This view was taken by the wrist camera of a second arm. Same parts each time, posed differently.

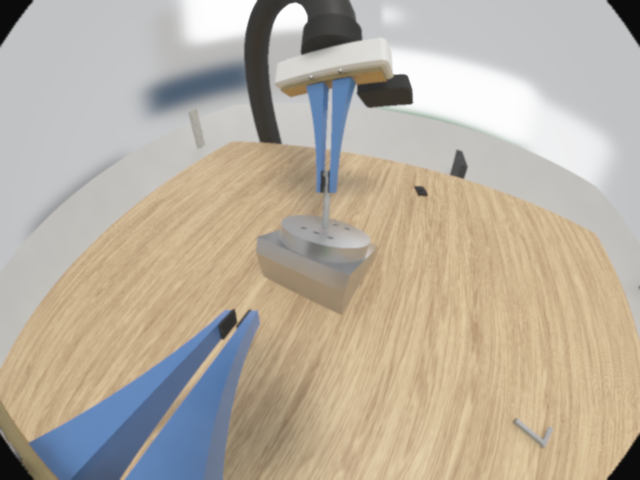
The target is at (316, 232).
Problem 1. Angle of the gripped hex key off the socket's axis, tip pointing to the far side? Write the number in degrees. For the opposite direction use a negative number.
-12
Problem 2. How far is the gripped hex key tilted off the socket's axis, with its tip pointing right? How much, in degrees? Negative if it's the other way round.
10
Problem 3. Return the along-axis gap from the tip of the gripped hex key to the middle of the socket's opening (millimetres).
2.6 mm

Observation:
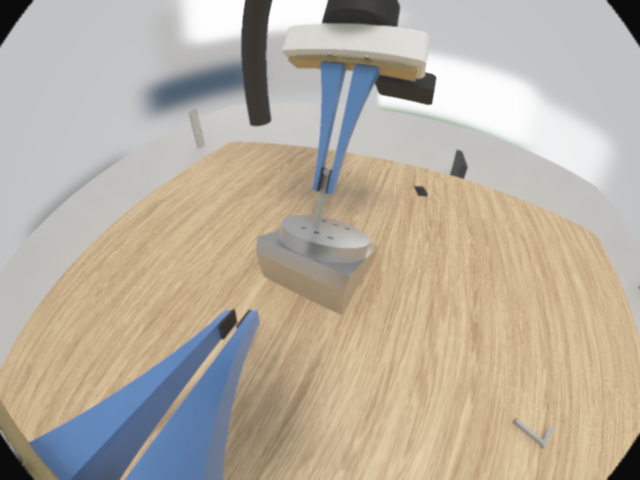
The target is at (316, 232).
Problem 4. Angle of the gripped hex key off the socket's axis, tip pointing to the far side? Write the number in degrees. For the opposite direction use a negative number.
2
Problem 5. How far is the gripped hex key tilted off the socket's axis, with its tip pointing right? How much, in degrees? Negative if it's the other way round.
0
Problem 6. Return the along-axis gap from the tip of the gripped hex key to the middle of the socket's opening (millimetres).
4.4 mm

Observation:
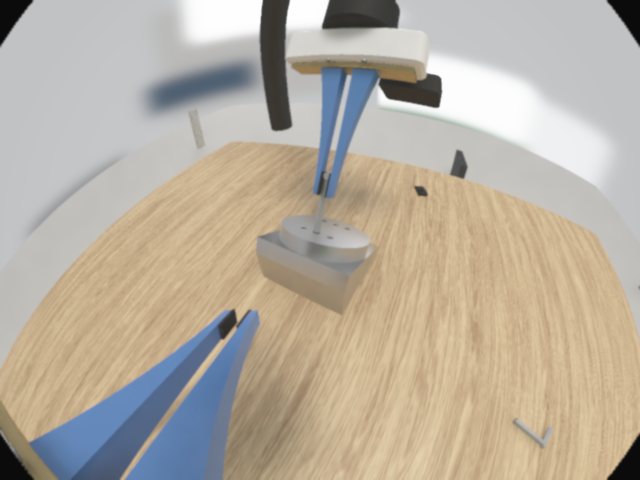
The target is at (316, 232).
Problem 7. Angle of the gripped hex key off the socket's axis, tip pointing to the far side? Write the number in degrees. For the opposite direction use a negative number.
0
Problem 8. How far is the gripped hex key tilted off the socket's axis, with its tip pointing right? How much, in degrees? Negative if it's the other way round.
0
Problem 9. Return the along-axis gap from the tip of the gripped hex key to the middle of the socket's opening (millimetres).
0.5 mm

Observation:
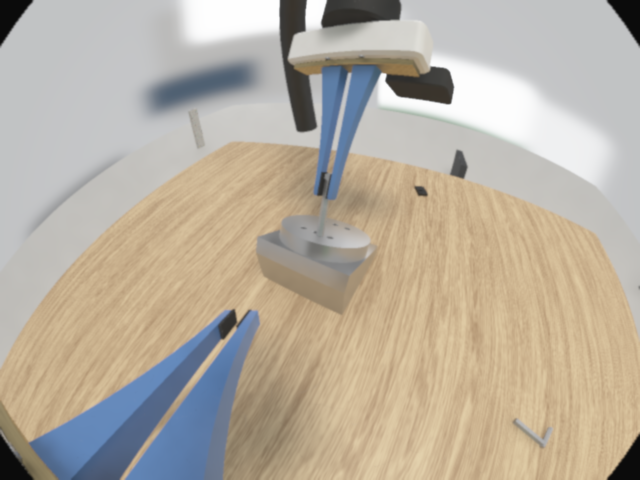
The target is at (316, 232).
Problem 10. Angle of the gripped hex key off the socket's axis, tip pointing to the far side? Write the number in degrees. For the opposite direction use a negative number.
-6
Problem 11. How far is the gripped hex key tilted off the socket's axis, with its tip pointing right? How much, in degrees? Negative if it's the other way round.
3
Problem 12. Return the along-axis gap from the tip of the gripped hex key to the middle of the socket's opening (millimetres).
0.5 mm

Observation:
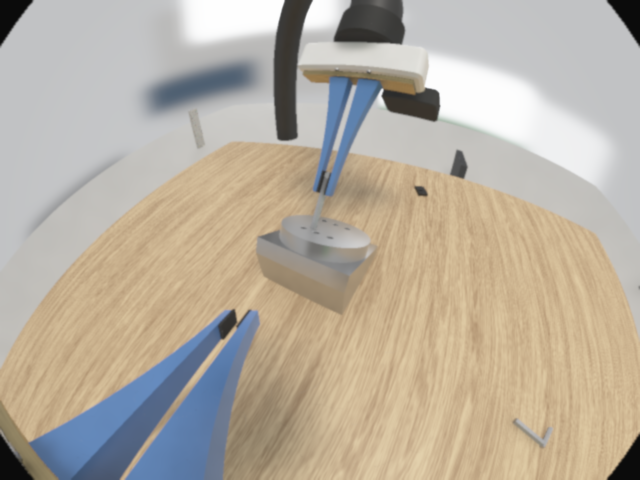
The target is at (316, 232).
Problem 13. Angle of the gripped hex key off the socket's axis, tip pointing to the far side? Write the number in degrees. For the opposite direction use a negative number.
-5
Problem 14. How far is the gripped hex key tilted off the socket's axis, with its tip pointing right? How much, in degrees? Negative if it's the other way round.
-4
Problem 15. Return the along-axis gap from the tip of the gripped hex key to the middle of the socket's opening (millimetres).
0.5 mm
